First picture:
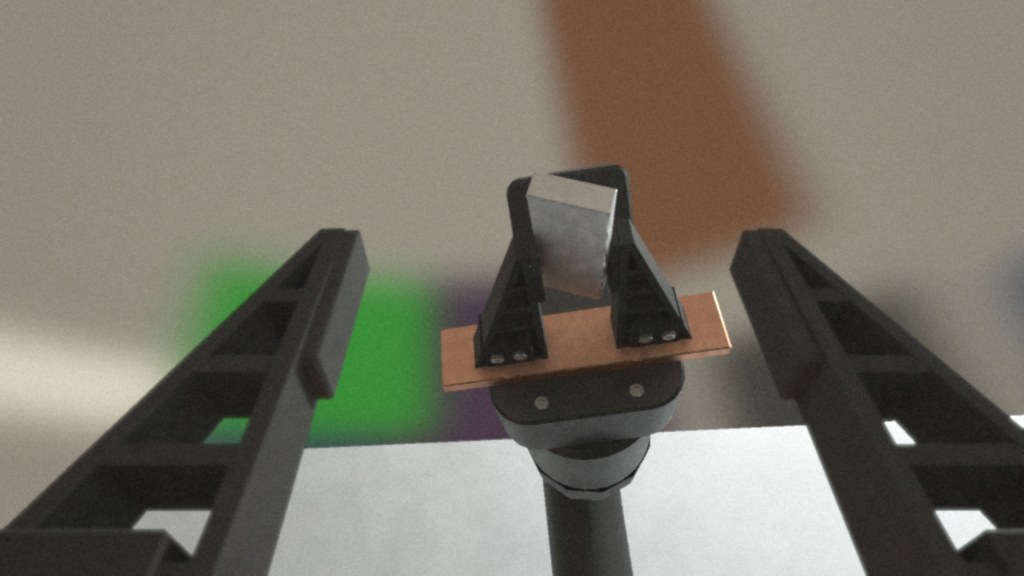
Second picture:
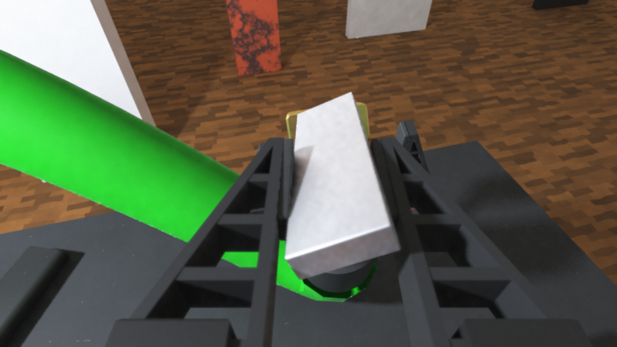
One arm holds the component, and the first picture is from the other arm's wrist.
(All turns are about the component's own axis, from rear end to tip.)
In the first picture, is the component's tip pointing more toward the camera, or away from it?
Toward
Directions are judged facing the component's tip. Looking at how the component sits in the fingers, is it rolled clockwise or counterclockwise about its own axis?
Clockwise
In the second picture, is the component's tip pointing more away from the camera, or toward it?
Away
